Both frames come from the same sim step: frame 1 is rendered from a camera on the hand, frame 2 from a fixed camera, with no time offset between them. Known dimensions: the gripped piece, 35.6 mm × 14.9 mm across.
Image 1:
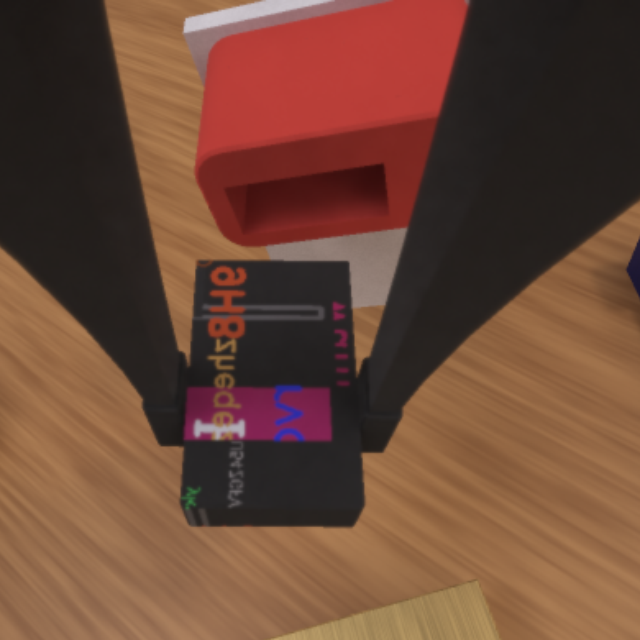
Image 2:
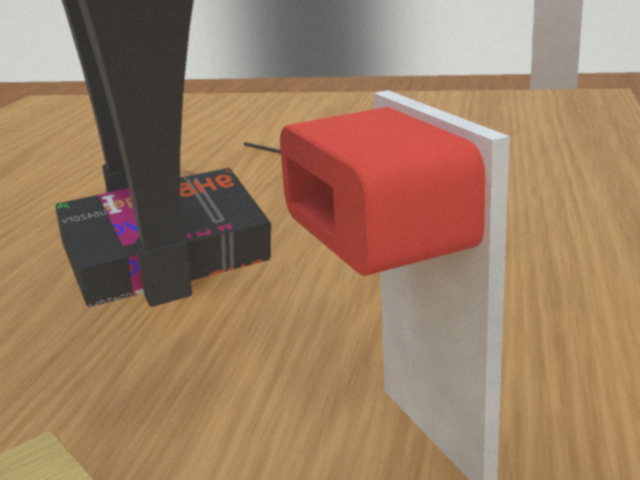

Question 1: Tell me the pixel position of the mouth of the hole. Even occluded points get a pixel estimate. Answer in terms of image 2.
[309, 195]
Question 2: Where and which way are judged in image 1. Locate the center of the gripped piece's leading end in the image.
[272, 277]
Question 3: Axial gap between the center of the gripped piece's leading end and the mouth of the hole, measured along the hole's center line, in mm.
18 mm
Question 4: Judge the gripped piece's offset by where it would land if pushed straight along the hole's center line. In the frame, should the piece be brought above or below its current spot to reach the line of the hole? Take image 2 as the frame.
Above
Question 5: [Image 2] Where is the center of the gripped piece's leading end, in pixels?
[250, 211]
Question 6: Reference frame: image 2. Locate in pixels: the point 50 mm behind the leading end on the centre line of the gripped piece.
[101, 246]
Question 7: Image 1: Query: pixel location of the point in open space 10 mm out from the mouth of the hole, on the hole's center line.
[307, 234]
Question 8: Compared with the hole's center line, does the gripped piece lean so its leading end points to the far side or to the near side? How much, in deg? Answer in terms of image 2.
far side, 2 degrees
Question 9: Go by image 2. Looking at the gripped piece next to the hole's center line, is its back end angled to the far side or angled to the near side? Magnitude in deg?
near side, 2 degrees
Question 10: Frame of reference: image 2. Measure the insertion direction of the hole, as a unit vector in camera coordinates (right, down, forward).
[0.91, -0.22, 0.35]
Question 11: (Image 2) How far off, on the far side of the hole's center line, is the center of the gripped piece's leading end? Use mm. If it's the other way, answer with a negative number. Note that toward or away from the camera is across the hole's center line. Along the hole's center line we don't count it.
+11
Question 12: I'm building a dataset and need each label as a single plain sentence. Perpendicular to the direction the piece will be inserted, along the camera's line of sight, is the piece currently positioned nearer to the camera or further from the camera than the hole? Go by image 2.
It is positioned further from the camera.
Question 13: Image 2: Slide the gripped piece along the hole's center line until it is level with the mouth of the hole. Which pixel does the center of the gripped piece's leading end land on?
[299, 201]
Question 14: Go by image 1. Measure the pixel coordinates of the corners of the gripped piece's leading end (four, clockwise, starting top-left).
[199, 259], [345, 261], [339, 294], [204, 293]
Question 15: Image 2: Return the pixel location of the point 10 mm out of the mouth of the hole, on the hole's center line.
[281, 202]
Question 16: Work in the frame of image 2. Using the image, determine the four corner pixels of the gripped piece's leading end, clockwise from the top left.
[231, 169], [271, 222], [270, 256], [232, 202]
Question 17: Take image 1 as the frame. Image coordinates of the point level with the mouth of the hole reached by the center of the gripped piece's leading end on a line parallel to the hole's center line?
[274, 220]
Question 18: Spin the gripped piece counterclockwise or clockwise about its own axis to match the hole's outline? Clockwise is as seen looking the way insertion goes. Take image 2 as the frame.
counterclockwise
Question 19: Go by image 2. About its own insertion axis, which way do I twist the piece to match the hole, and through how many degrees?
Counterclockwise, through 14 degrees.
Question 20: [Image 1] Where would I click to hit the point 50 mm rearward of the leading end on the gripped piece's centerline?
[272, 473]
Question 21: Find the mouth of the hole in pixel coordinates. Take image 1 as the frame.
[308, 202]
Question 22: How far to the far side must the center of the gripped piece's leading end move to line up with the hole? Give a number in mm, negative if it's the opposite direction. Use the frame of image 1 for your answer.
-7
